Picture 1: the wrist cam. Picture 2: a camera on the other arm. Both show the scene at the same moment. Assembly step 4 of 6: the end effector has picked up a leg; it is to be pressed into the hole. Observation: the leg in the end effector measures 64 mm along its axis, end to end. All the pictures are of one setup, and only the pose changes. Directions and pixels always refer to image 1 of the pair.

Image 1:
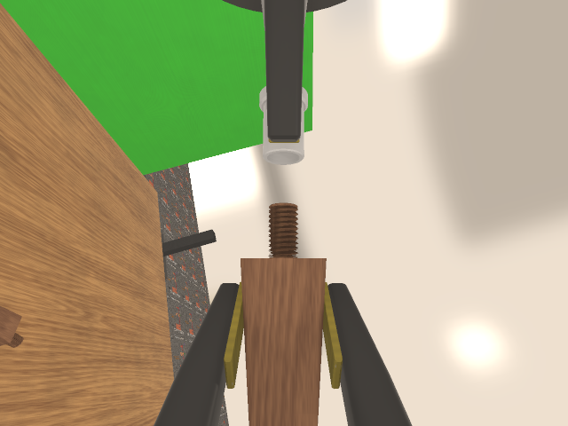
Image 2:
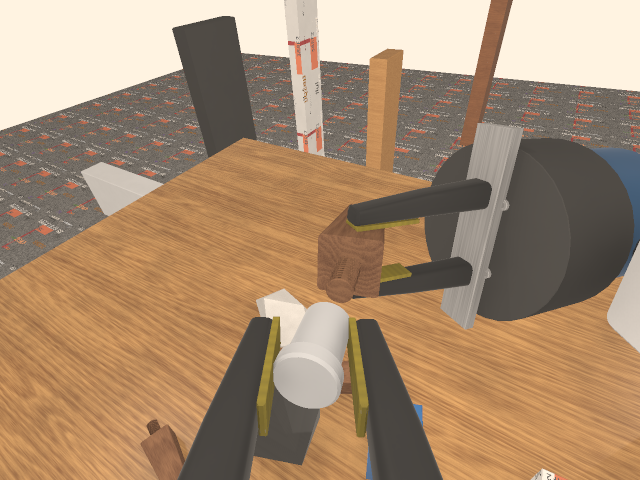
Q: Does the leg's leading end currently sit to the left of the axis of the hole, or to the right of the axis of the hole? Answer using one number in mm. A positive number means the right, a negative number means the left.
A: 0
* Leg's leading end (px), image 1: [283, 205]

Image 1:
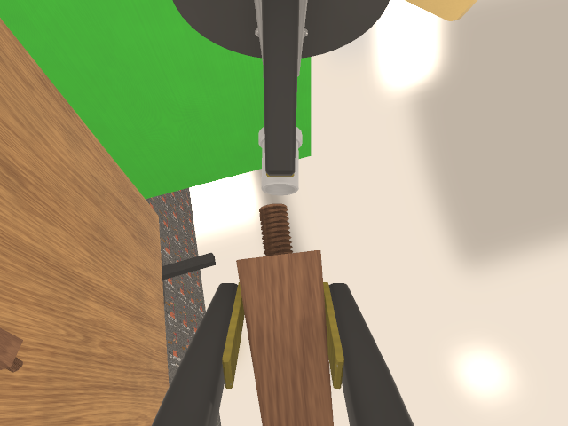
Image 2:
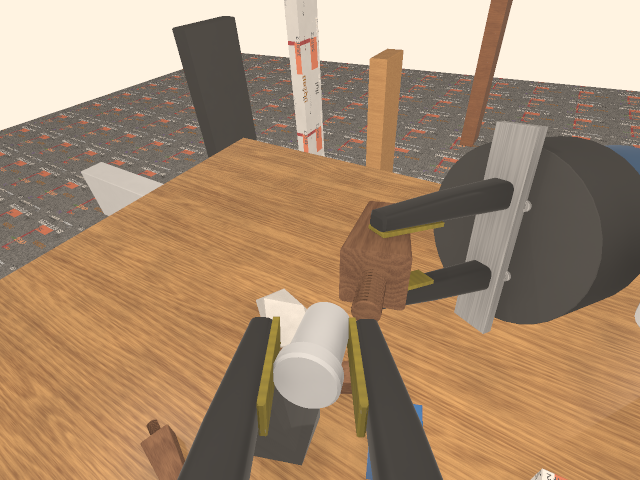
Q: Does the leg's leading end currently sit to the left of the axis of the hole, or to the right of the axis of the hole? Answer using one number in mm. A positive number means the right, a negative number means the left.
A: -2
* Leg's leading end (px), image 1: [273, 207]

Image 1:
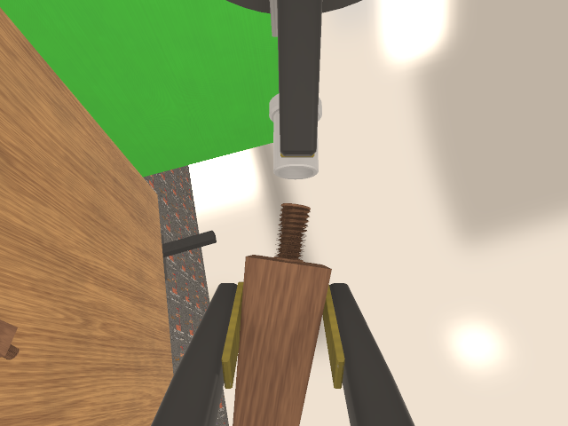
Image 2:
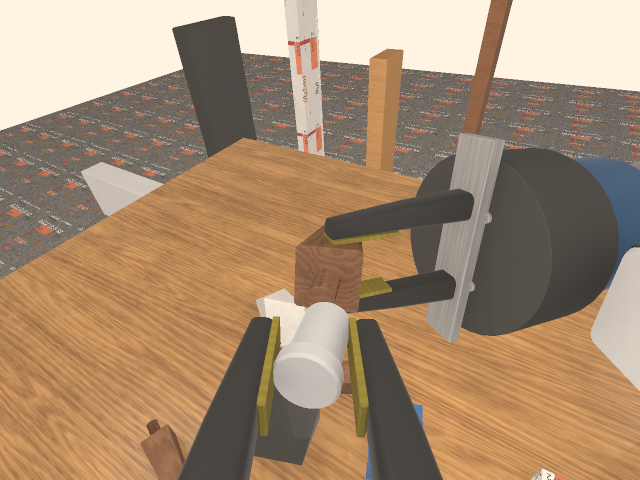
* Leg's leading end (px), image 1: [296, 205]

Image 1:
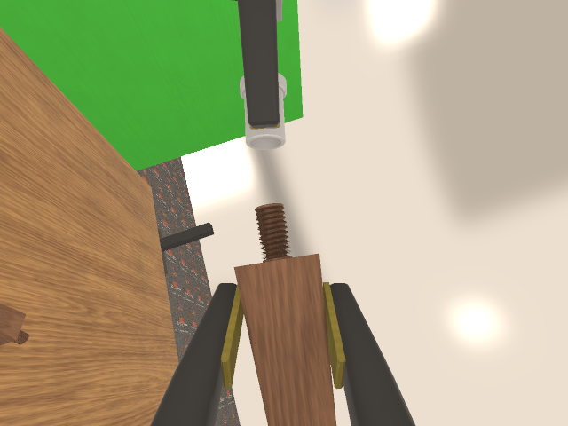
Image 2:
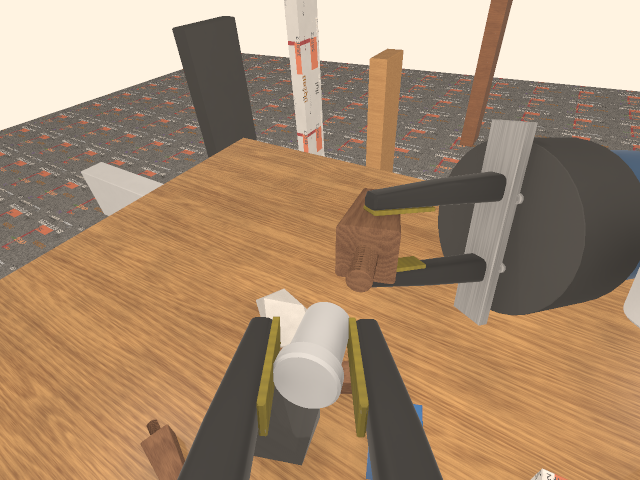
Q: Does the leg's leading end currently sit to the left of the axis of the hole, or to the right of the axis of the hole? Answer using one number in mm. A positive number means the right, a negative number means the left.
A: 0
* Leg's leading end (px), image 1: [269, 206]
